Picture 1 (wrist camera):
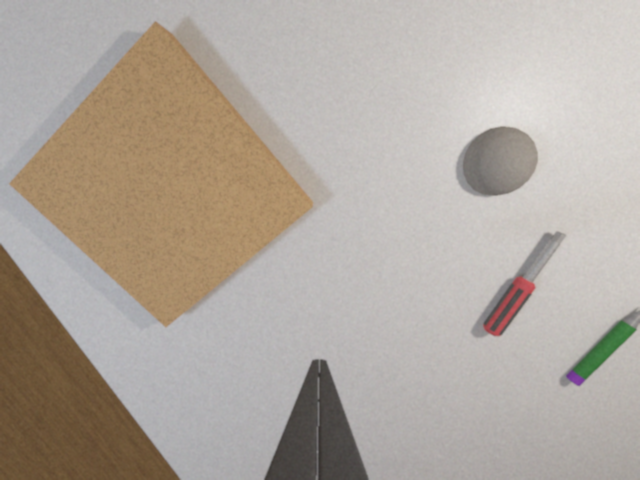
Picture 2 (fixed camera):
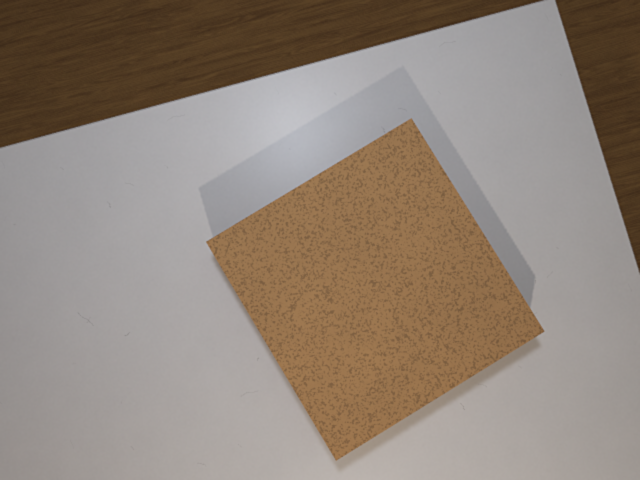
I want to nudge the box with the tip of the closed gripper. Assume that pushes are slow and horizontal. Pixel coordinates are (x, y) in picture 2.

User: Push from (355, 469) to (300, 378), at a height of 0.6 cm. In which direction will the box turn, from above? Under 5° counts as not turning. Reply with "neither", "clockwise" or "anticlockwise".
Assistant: clockwise
